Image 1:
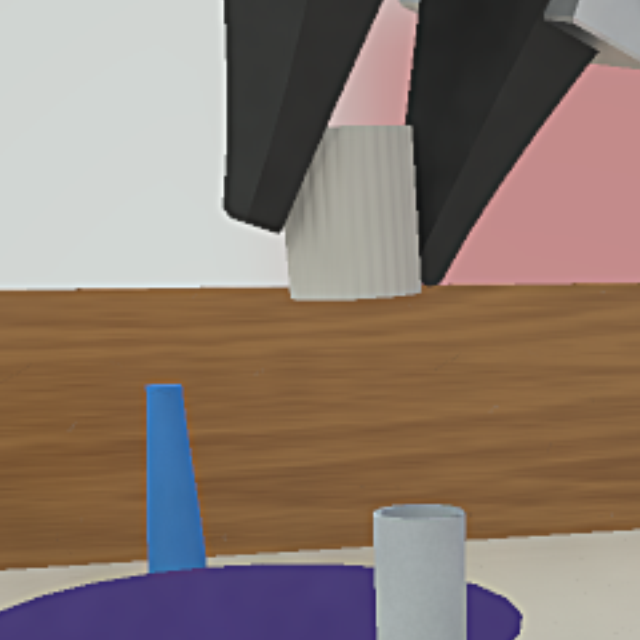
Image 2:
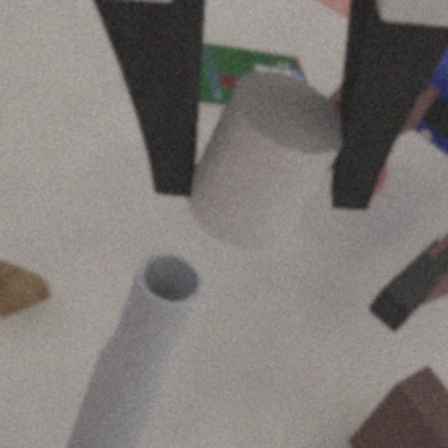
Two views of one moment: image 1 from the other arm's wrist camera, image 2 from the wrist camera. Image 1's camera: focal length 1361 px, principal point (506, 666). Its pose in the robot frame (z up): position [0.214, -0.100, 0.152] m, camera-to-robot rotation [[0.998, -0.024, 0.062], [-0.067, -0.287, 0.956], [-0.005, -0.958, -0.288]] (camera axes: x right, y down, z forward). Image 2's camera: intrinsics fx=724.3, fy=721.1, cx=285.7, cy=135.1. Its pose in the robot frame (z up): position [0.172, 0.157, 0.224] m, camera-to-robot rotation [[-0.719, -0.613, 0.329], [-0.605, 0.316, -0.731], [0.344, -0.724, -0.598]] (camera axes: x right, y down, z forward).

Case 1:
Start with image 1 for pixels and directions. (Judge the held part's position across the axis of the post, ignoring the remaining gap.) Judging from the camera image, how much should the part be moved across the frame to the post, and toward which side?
7.4 mm toward the right
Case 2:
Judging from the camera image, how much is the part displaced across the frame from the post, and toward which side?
7.4 mm toward the left
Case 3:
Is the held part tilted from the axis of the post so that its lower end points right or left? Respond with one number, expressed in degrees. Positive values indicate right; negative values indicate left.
2.2
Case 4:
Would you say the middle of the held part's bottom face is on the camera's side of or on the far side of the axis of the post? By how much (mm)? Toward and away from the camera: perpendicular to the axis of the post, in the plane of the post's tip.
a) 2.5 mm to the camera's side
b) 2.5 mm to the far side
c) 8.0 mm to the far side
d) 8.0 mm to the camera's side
b
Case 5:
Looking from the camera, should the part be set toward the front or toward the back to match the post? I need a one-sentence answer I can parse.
It should be set toward the front.
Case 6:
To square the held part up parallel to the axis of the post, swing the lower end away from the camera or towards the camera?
towards
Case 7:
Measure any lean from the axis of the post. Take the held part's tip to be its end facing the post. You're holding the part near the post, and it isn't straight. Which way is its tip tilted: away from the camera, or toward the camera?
away
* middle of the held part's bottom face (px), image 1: (356, 294)
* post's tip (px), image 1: (419, 511)
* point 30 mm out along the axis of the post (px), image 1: (413, 280)
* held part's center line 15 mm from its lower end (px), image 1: (347, 171)
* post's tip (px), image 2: (171, 278)
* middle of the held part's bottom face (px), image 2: (238, 206)
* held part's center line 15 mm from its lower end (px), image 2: (277, 136)
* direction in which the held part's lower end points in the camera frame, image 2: [-0.40, 0.71, 0.58]
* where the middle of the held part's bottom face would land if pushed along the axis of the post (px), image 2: (190, 312)
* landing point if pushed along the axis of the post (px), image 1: (363, 509)
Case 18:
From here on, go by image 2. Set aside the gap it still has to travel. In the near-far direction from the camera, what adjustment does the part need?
Move it farther from the camera.
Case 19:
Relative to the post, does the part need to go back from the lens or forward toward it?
Back from the lens, 5.5 mm.
